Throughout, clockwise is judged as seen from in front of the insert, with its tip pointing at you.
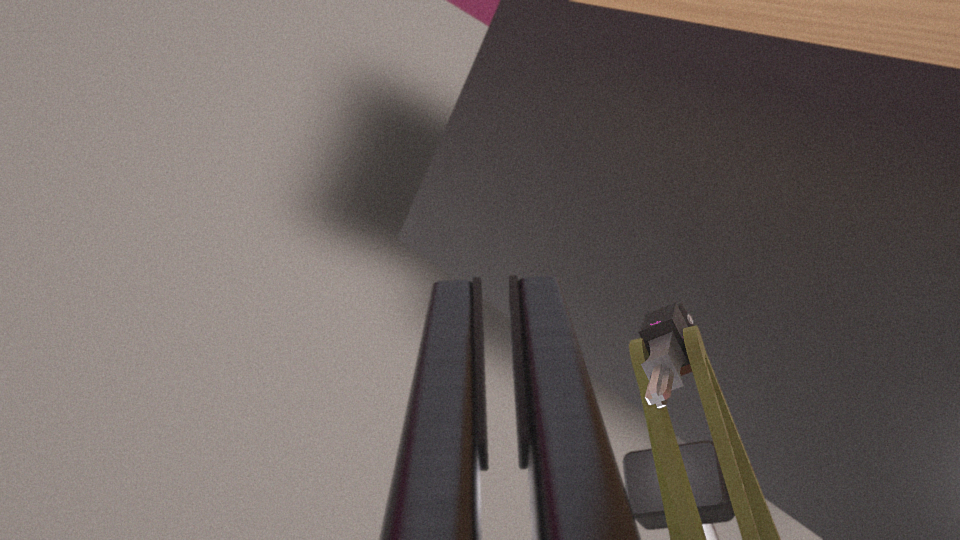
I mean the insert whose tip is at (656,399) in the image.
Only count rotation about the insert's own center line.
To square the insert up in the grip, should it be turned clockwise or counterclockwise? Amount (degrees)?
Clockwise, 9.3 deg
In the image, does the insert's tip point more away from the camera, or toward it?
Toward
